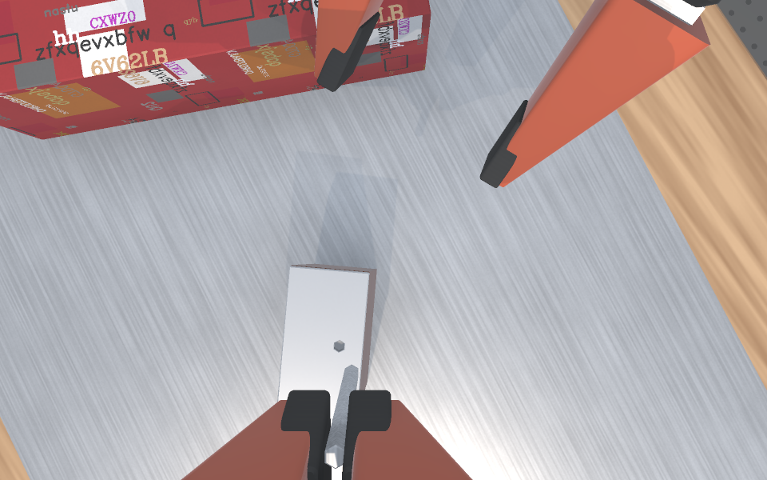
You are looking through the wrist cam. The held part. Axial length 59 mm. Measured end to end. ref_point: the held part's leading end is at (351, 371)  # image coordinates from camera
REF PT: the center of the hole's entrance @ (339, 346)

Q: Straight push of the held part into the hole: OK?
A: Not yet. Tilt the held part's rear end 2.2° right and 2.4° up in the image, pivoting on its tip. Twist it 4.9° clockwise, as seen from its rear end. Move the held part 4.6 mm left and 4.3 mm down in the image. Then push it straight in.
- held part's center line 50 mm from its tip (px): (339, 437)
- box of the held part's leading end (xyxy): [345, 364, 358, 379]
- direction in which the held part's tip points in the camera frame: [0.00, -0.02, 1.00]
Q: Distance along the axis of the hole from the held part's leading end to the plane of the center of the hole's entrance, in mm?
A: Hard to tell from nearly end-on: roughly 58 to 83 mm. A look from the side would settle it.
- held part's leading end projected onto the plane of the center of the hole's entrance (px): (352, 333)
